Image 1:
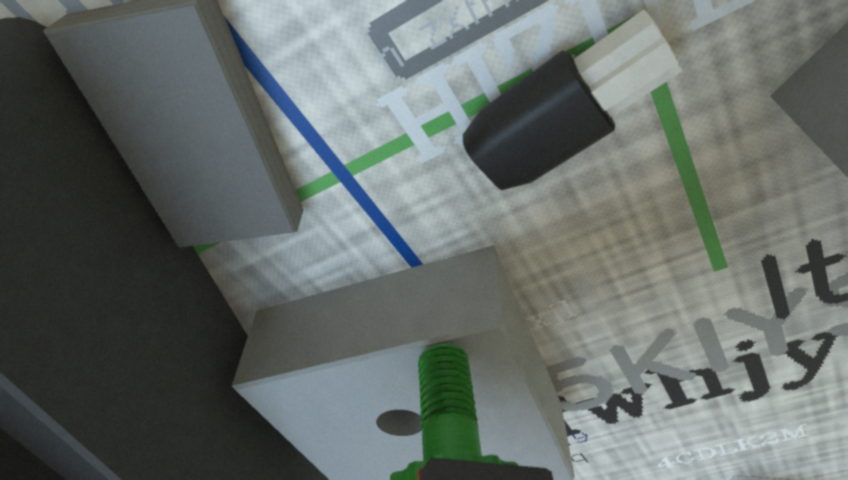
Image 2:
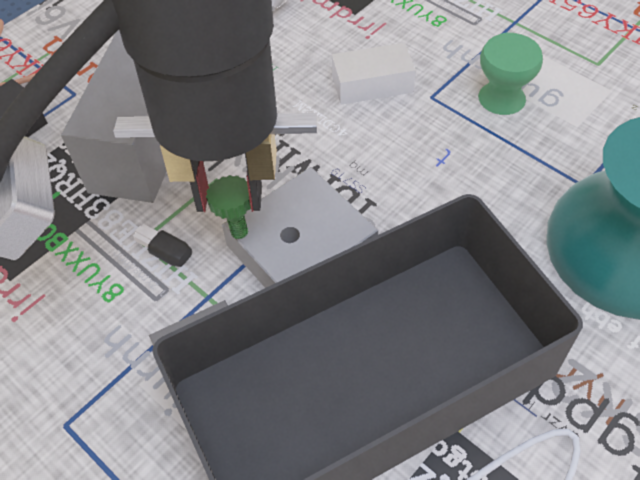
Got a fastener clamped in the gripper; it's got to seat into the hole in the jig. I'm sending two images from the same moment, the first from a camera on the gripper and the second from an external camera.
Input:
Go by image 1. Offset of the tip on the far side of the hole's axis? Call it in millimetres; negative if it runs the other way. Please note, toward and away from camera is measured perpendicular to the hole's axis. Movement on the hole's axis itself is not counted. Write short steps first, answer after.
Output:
Image 1: tip at [443, 359], hole at [400, 423]
Image 2: tip at [239, 232], hole at [290, 234]
Let g be the gap along the axis, d the offset away from image 1's camera, and s the offset to the right in image 1
s ≈ 10.0 mm
In image 1 it looks -14.4 mm out along the axis: 0.86 g + 0.51 d - 0.02 s = -14.4
In image 2 it looks -32.8 mm across the axis (right is positive): 0.99 d - 0.16 s = -32.8
Solving: g = 2.2 mm, d = -31.5 mm
Answer: -31.5
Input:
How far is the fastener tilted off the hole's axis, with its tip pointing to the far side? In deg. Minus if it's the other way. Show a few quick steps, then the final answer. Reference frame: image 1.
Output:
Tip at [443, 359]
20 mm back along its center line: [450, 438]
If it were straight, that would be at [443, 439]
The difference has a component of 1.6 px to the near side
At about 2.6 px/mm, that's 1.6 / 2.6 = 0.6 mm
Its back end leans asin(0.6 / 20) = 2° that way, so its tip points to the far side
Answer: 2
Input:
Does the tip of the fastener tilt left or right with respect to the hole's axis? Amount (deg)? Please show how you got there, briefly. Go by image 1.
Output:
Tip at [443, 359]
20 mm back along its center line: [450, 438]
If it were straight, that would be at [443, 439]
The difference has a component of 7.0 px right
At about 4.93 px/mm, that's 7.0 / 4.93 = 1.4 mm
Its back end leans asin(1.4 / 20) = 4° that way, so its tip points left
Answer: Left, 4°
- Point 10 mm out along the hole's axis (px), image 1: [398, 458]
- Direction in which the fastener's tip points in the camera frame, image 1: [-0.05, -0.63, 0.77]
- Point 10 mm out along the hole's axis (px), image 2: [289, 226]
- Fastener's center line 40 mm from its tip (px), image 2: [228, 192]
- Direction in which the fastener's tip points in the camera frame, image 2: [0.08, 0.61, 0.79]
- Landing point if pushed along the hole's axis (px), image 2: [240, 234]
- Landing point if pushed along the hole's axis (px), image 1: [443, 351]
